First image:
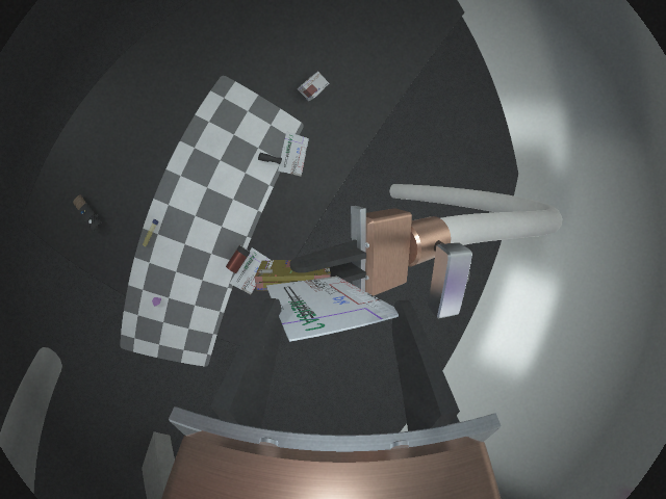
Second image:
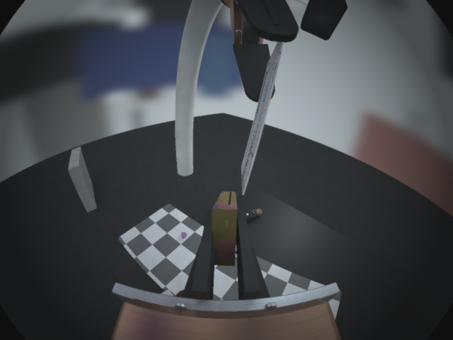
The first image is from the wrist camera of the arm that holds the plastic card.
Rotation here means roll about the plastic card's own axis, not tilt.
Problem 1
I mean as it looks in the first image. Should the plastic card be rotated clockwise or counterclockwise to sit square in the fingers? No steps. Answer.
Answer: clockwise
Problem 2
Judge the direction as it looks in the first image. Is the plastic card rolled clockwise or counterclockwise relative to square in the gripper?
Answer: counterclockwise
